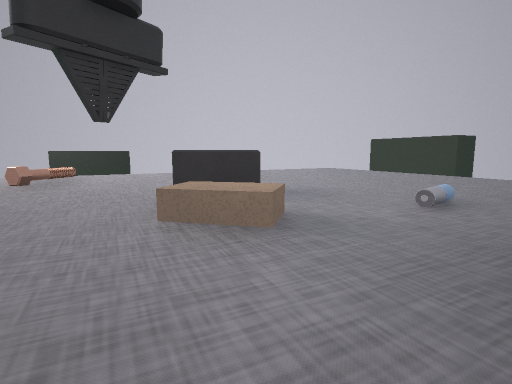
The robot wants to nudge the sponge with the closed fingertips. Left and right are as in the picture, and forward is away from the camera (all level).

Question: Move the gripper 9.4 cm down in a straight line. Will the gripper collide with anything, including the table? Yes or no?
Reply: Yes
